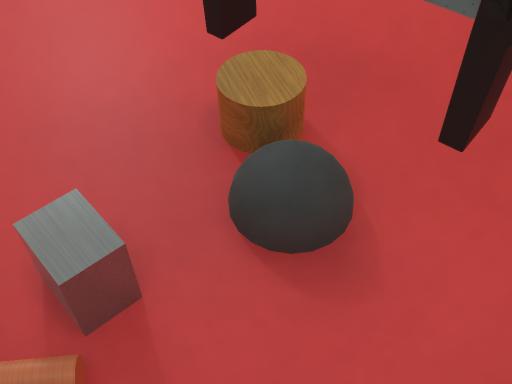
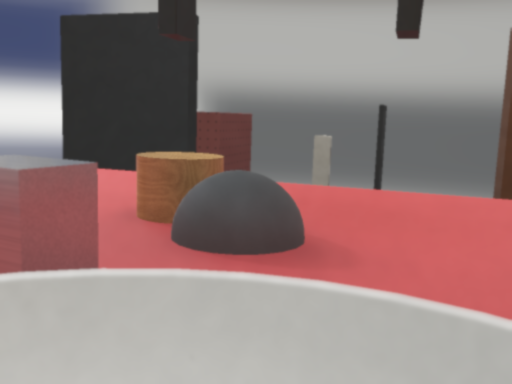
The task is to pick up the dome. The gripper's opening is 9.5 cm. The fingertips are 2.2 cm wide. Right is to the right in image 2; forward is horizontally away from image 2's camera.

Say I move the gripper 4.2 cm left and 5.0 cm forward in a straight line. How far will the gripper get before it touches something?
All the way
